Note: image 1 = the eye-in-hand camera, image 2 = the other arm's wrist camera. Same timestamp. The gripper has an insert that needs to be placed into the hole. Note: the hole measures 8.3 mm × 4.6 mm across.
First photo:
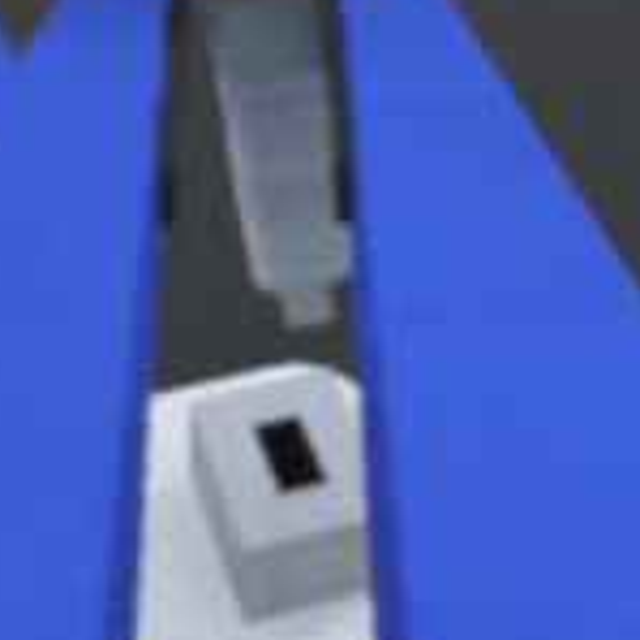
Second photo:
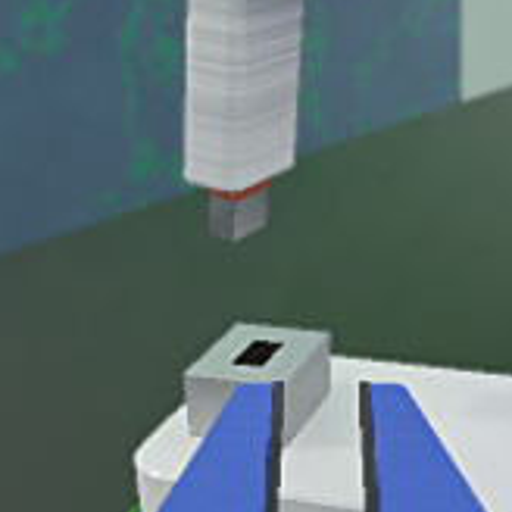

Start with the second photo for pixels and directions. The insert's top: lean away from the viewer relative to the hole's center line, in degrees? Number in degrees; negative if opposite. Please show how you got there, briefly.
Leading end at [237, 229]
20 mm back along its center line: [244, 78]
If it were straight, that would be at [226, 76]
The difference has a component of 1.8 px toward the viewer
At about 1.65 px/mm, that's 1.8 / 1.65 = 1.1 mm
Its top leans asin(1.1 / 20) = 3° that way, so its leading end points away from the viewer
=> -3

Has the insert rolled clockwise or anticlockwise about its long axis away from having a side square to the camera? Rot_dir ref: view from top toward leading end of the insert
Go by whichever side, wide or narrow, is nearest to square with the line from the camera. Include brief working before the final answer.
Across its leading end, its midline runs from [225, 226] to [250, 233]
Square to the camera, that would run from [223, 228] to [252, 230]
So it's rolled about 33° clockwise
=> Clockwise

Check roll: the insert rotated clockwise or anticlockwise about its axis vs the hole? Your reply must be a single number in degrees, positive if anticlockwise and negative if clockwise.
-10

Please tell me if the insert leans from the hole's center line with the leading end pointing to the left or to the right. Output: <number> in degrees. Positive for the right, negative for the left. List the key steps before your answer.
Leading end at [237, 229]
20 mm back along its center line: [244, 78]
If it were straight, that would be at [226, 76]
The difference has a component of 17.8 px to the right
At about 8.11 px/mm, that's 17.8 / 8.11 = 2.2 mm
Its top leans asin(2.2 / 20) = 6° that way, so its leading end points to the left
=> -6

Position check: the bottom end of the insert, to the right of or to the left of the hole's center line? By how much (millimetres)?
Left, 1.5 mm
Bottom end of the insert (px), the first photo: [304, 293]
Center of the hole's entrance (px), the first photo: [289, 453]
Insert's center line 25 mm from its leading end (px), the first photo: [270, 59]
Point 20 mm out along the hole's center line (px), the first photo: [291, 282]
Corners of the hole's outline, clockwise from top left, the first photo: [251, 425], [298, 414], [329, 483], [279, 495]
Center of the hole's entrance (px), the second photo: [258, 353]
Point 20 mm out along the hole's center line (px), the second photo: [248, 212]
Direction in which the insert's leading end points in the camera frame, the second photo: [-0.07, 0.90, 0.43]
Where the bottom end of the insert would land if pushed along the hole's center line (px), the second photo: [247, 354]
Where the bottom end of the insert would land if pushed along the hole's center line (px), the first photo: [301, 445]

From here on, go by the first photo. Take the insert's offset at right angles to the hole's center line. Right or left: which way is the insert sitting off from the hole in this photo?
right

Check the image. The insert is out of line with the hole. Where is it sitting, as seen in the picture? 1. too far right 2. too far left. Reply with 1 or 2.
1
